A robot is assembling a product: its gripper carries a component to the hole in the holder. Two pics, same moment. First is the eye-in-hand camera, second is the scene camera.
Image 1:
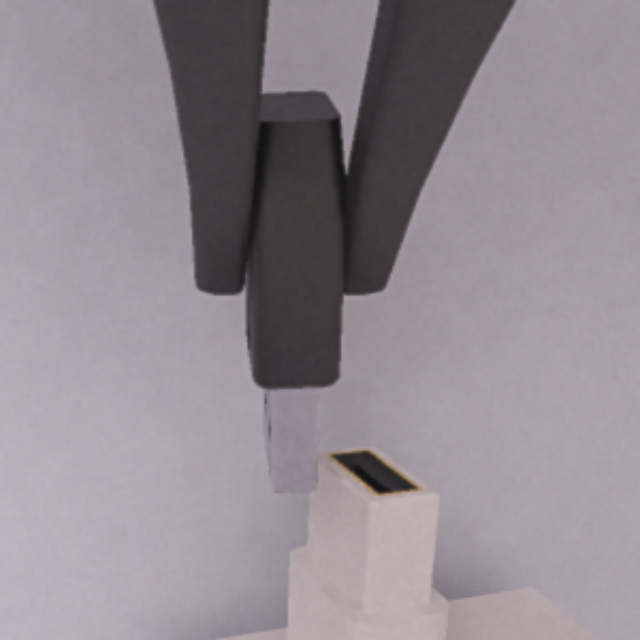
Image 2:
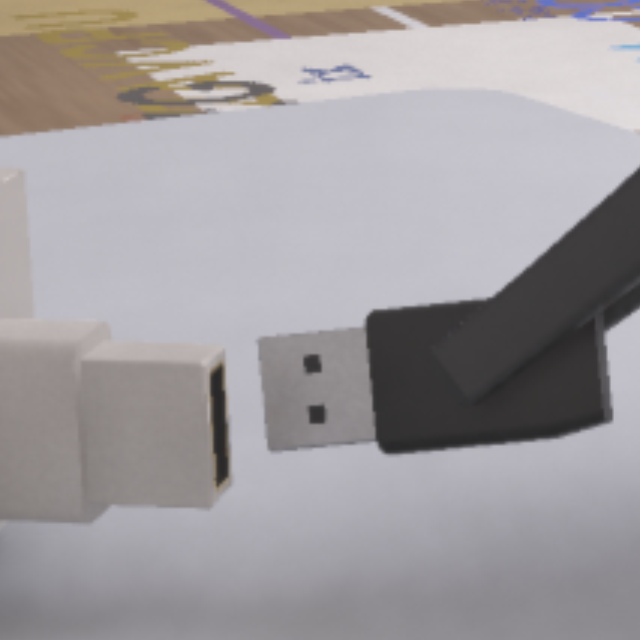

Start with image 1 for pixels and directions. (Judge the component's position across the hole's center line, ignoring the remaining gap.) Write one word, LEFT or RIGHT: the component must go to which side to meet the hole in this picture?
RIGHT
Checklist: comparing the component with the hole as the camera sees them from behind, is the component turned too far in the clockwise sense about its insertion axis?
Yes
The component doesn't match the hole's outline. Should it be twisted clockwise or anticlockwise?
anticlockwise
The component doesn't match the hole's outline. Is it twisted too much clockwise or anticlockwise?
clockwise
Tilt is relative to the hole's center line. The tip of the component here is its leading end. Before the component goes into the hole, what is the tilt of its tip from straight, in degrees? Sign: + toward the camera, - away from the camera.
-8°
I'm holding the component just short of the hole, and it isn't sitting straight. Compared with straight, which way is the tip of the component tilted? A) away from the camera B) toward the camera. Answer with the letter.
A
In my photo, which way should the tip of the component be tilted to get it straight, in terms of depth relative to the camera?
Toward the camera
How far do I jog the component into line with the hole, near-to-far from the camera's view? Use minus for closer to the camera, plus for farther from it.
+4.9 mm
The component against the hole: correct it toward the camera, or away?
away
